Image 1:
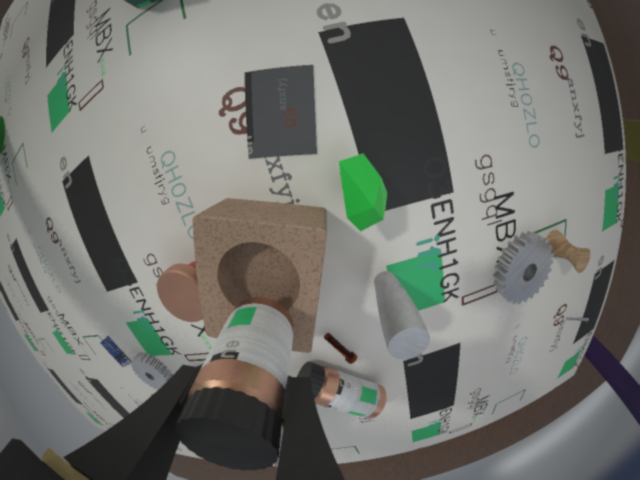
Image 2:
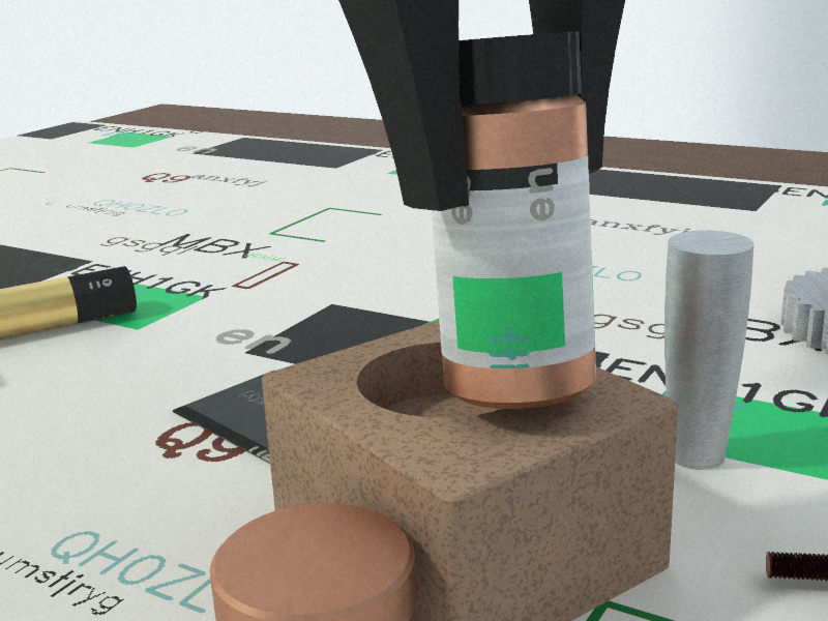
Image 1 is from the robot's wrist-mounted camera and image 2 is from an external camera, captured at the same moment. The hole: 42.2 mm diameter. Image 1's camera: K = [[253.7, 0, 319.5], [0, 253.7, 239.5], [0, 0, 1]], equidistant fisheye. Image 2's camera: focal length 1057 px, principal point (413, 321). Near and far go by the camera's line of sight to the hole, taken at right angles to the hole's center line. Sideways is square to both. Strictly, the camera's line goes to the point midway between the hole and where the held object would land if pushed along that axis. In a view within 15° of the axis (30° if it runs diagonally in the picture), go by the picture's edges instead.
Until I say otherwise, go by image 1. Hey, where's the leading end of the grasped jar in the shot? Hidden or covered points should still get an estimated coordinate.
(262, 323)
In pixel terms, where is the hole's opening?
(257, 282)
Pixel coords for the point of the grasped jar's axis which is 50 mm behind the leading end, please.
(240, 394)
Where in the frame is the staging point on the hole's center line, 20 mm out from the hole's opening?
(245, 306)
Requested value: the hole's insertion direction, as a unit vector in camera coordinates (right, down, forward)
[0.03, -0.35, 0.94]
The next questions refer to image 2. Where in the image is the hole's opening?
(447, 376)
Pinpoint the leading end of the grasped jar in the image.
(520, 387)
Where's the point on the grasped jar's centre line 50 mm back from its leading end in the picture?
(507, 155)
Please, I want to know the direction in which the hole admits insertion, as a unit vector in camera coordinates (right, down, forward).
[0.04, 0.93, 0.37]
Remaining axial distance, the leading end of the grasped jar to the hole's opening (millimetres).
4.1 mm
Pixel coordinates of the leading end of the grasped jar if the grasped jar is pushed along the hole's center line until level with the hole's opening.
(520, 404)
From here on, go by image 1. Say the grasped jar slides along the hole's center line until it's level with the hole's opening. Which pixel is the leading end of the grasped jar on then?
(263, 318)
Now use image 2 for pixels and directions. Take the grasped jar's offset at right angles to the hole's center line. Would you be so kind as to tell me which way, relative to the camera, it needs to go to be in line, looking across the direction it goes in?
Away from the camera
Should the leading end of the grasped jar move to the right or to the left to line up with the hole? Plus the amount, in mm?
Left, 16.3 mm
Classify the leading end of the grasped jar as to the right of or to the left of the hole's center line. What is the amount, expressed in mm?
Right, 16.3 mm
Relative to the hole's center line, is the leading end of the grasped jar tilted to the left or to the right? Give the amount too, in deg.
Right, 3°
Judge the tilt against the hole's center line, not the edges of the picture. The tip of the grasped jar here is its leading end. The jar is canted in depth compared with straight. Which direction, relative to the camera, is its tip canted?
Toward the camera
